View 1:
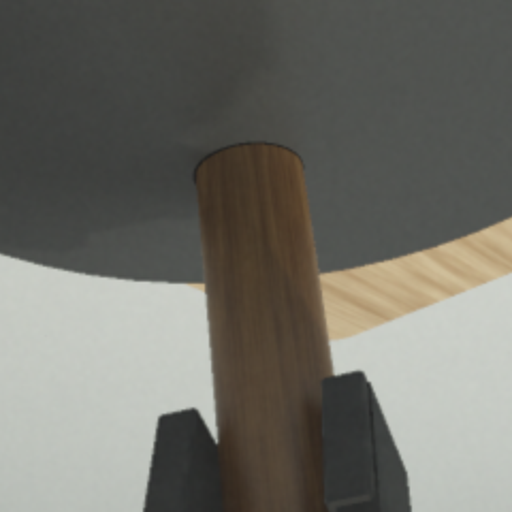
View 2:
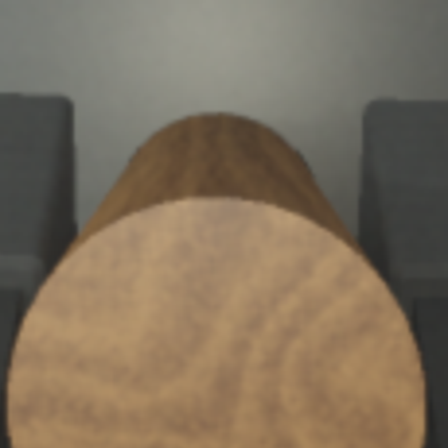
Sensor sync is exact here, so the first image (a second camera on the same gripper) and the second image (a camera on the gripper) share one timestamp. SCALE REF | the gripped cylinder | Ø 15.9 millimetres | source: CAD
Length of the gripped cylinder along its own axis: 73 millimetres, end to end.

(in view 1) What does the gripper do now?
It's lined up and straight, so guide it straight in.
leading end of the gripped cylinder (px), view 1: (249, 174)
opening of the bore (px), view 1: (248, 173)
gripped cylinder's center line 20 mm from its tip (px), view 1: (264, 297)
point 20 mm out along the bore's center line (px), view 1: (263, 296)
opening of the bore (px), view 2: (217, 213)
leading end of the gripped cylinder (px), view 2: (216, 211)
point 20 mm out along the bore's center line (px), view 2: (217, 243)
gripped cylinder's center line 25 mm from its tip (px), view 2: (216, 249)
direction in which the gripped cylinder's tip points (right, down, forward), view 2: [0.06, 0.03, 1.00]
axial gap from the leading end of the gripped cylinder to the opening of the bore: 0.2 mm
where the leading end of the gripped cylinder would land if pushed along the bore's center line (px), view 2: (216, 211)
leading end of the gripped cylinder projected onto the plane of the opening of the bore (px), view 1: (249, 173)
